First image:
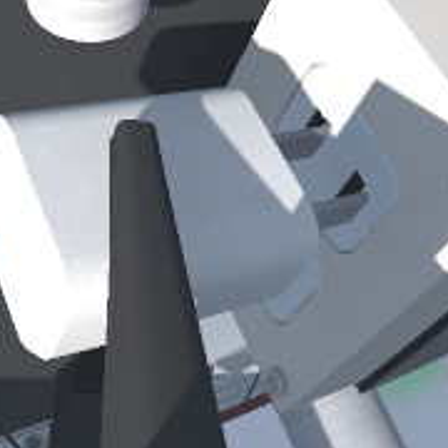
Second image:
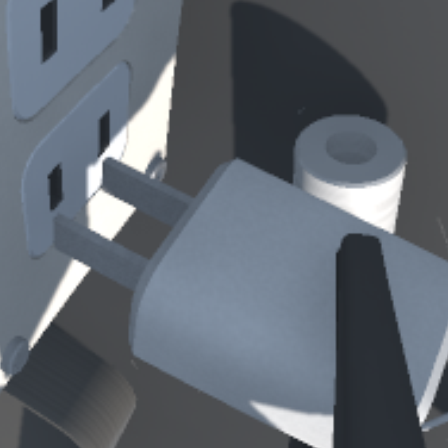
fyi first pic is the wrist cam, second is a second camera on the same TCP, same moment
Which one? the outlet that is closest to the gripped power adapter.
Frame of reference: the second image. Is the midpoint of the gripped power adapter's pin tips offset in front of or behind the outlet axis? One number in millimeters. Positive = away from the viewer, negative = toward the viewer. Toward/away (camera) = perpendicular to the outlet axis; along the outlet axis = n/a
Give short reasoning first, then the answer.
The second image: tip at (79, 200), outlet at (80, 159)
The first image: tip at (339, 173), outlet at (330, 159)
Let g be the gap along the axis, d the offset away from the second image's camera, and s the offset downward in the second image
s ≈ 5.3 mm
In the second image it looks 2.3 mm out along the axis: 0.92 g + 0.39 d - 0.01 s = 2.3
In the first image it looks 2.3 mm across the axis (down is positive): -0.91 d + 0.41 s = 2.3
Solving: g = 2.6 mm, d = -0.1 mm
=> -0.1

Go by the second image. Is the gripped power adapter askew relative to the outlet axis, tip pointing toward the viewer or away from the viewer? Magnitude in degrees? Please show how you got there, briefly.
If it were straight, the gripped power adapter would be seen about 68° from end-on
It's seen about 70° from end-on
Its tail end leans 70 - 68 = 2° away from the viewer, so its tip points toward the viewer
=> 2° toward

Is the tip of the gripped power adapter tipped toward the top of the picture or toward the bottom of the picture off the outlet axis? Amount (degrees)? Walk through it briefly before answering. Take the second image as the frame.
Tip at (79, 200)
50 mm back along its center line: (399, 361)
If it were straight, that would be at (406, 350)
The difference has a component of 12.6 px toward the bottom of the picture
At about 7.42 px/mm, that's 12.6 / 7.42 = 1.7 mm
Its tail end leans asin(1.7 / 50) = 2° that way, so its tip points toward the top of the picture
=> 2° up
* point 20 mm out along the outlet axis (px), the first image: (228, 182)
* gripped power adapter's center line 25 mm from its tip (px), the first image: (207, 200)
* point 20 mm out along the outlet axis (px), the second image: (202, 215)
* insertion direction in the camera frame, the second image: [-0.91, -0.41, 0.07]
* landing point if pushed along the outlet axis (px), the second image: (64, 192)
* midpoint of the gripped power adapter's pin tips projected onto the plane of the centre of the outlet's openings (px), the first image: (352, 170)

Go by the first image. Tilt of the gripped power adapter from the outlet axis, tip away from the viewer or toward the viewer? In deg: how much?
3° away

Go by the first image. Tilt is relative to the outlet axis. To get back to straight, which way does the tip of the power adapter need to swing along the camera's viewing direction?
Toward the camera
